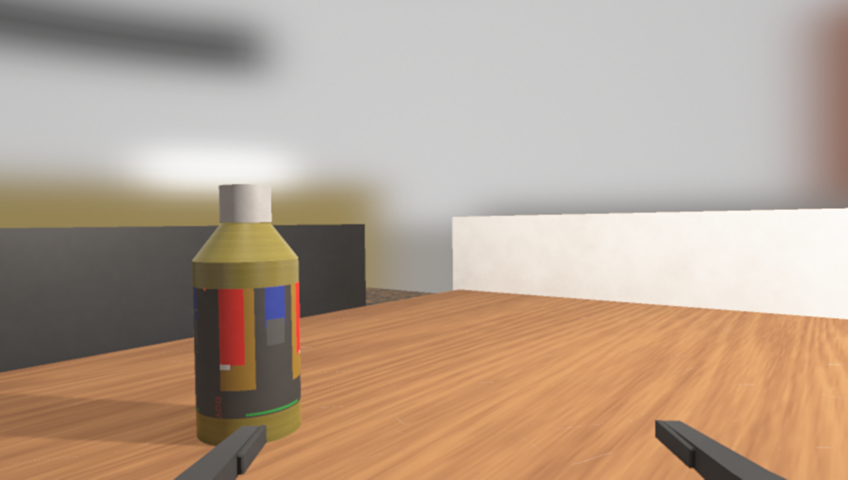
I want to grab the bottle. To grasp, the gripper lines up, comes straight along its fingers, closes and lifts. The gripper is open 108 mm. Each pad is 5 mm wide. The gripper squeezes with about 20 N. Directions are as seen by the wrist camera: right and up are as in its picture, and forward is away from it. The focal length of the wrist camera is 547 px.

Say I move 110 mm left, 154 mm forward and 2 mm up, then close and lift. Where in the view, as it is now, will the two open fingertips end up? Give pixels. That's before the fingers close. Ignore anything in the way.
(149, 331) and (342, 329)

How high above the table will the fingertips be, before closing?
57 mm

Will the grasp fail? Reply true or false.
false
